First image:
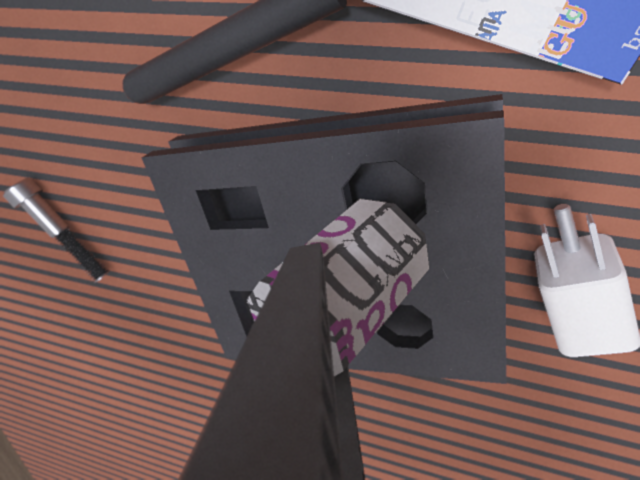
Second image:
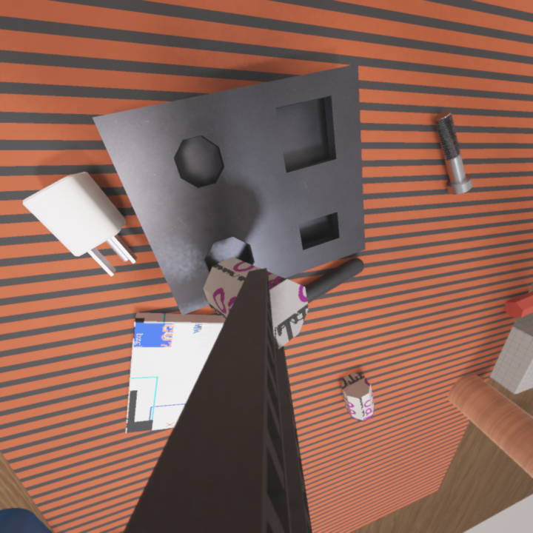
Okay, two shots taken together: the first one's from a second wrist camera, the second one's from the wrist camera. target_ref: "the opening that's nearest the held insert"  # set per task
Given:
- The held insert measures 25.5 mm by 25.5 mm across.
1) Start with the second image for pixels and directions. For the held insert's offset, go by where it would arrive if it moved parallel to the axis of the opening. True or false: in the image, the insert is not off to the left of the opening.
False

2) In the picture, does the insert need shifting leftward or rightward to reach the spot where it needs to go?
It needs shifting rightward.

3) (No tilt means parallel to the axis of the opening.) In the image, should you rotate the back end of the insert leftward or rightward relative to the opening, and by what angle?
Leftward, 20.4°

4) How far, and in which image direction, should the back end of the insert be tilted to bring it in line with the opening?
20.4° to the left
